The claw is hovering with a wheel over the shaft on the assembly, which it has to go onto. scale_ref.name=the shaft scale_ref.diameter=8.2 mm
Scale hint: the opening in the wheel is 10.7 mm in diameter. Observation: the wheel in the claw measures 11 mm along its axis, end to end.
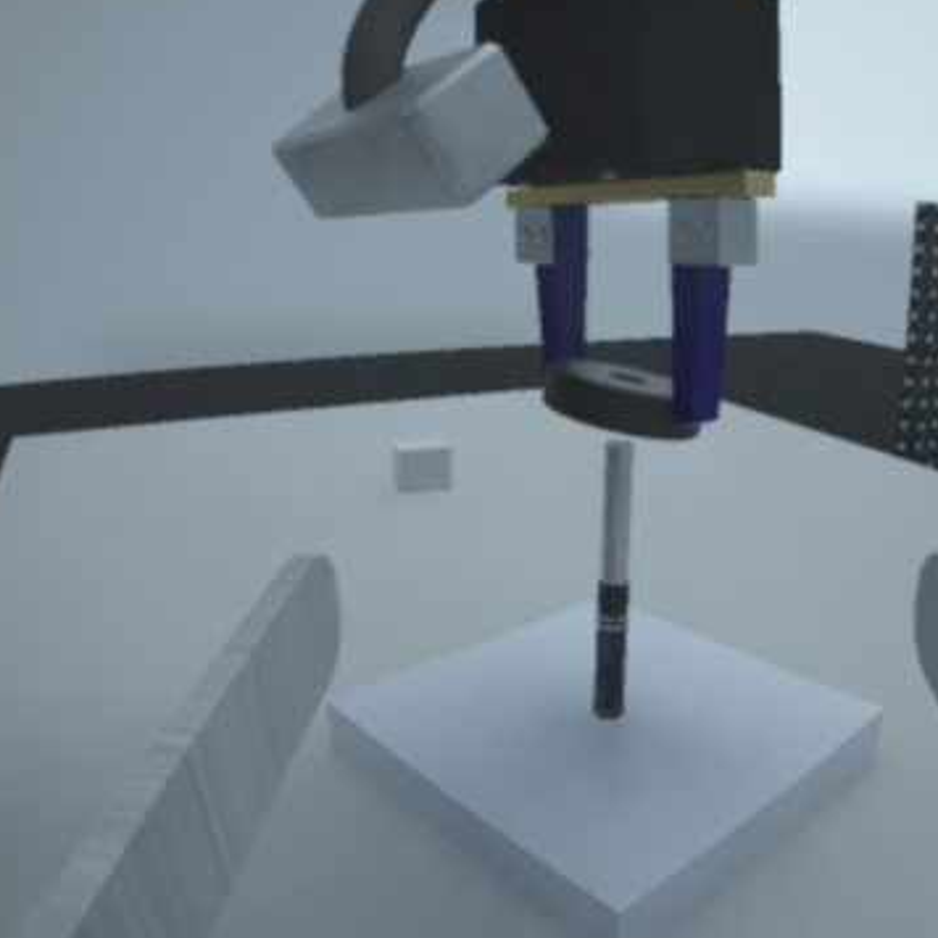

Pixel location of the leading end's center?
[620, 417]

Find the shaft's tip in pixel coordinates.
[619, 443]

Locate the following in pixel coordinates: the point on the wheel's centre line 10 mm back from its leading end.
[627, 383]

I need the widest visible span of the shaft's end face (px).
29 px

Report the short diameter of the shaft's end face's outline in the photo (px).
7 px

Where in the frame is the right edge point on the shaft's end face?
[633, 444]

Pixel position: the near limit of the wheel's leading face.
[619, 434]

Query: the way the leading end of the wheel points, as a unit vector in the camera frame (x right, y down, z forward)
[-0.21, 0.95, 0.21]

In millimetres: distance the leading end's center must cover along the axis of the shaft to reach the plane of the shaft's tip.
7.6 mm

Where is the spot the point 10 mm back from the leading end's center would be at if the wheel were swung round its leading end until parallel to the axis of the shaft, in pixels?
[621, 382]

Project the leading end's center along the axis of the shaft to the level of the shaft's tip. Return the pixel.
[619, 443]

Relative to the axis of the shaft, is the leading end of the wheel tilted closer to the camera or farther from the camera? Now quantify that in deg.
Closer, 1°

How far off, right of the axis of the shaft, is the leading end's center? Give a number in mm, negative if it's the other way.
0.0

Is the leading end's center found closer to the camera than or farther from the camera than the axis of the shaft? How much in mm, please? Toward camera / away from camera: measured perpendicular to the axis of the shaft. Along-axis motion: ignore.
Can't tell exactly from this view: somewhere between 4.0 mm closer and 9.0 mm farther. I'd look again from closer, or from another side.

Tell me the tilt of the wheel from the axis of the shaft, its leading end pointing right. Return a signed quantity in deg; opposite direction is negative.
-10
